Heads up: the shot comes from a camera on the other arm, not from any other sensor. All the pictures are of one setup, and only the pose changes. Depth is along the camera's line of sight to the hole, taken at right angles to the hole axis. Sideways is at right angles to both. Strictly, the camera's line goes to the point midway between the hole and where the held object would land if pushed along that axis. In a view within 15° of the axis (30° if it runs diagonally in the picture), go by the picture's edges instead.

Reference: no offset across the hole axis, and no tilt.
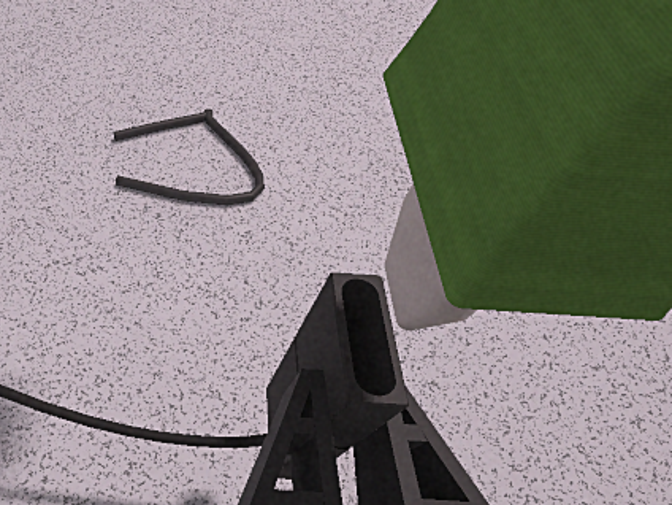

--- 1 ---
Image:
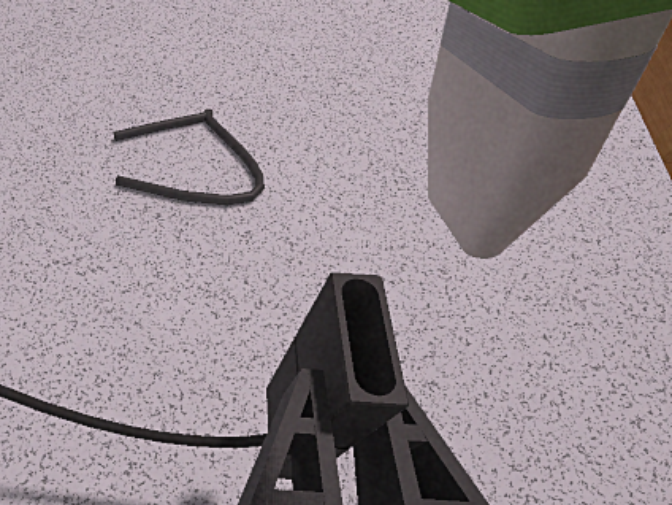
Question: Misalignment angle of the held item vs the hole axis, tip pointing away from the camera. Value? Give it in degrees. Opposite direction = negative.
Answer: -2

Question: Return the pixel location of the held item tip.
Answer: (461, 220)

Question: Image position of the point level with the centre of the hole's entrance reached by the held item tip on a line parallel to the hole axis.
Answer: (342, 363)

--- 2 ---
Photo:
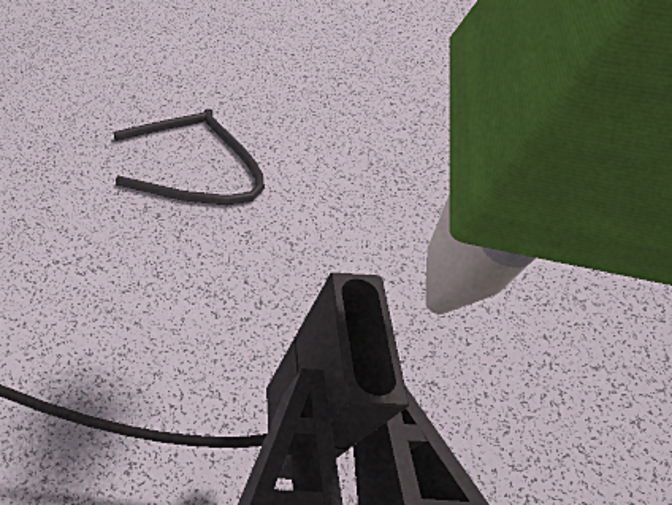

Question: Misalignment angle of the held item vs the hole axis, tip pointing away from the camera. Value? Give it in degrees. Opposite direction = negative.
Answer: -1

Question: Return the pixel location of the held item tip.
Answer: (437, 277)

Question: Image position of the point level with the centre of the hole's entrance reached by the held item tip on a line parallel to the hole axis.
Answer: (384, 335)

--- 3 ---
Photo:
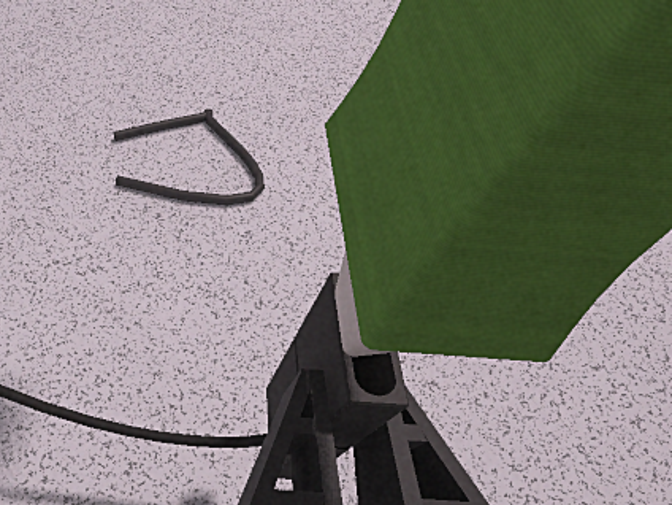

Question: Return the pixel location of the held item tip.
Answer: (348, 320)

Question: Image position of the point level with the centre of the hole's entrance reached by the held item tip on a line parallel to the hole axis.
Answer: (336, 337)

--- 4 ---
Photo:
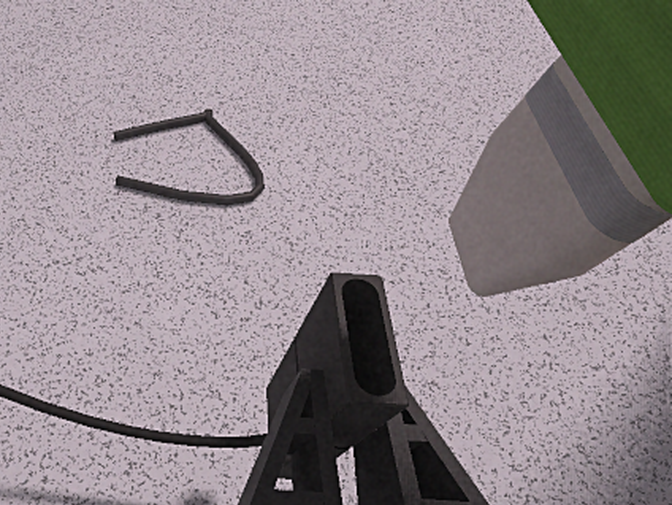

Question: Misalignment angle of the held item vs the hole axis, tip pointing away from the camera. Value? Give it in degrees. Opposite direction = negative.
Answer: -6

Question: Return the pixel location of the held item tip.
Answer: (468, 254)

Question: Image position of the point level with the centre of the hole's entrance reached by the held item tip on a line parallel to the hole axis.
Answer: (383, 345)

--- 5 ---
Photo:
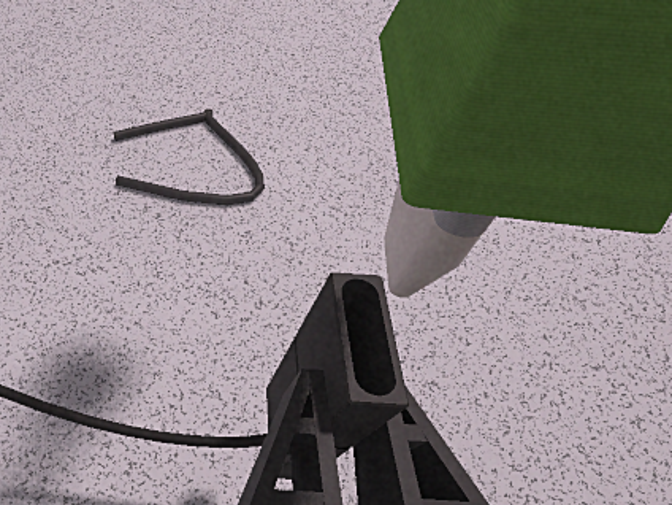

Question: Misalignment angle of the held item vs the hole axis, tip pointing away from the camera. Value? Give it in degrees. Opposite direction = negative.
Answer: -4

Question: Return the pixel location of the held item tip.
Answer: (397, 264)

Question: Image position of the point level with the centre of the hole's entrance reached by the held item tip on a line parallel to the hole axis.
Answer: (352, 324)

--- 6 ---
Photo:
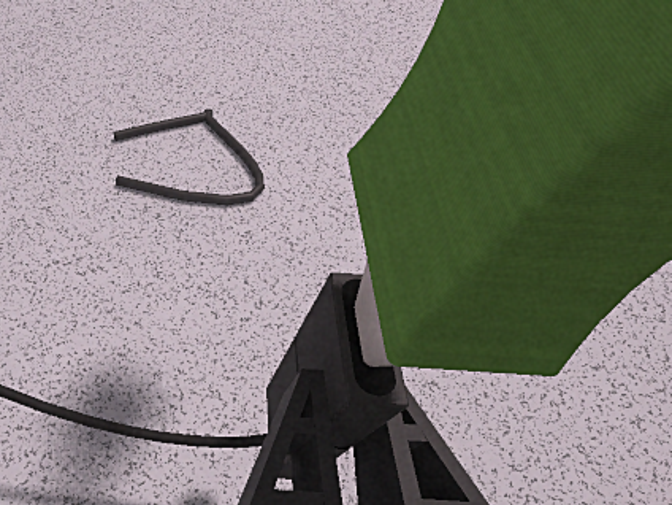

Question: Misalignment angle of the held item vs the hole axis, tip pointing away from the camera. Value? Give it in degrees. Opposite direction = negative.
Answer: 0

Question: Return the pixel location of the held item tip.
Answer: (367, 332)

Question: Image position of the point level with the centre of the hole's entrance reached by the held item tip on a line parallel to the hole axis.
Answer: (367, 333)

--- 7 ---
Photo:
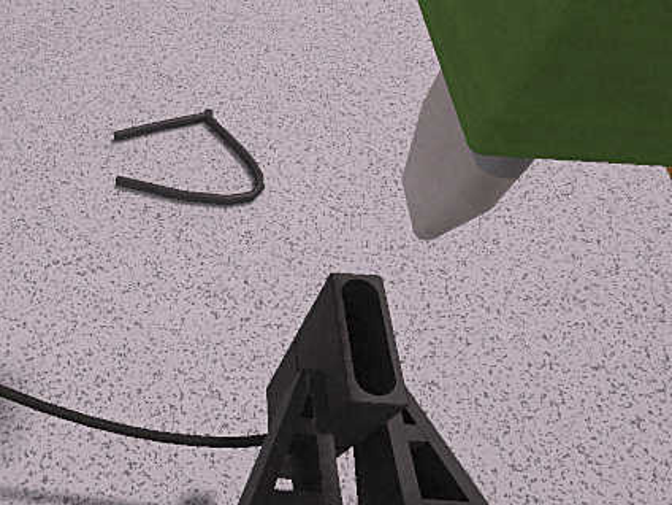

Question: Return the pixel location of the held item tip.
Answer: (418, 205)

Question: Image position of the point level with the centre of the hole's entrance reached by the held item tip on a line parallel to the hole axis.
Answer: (360, 290)
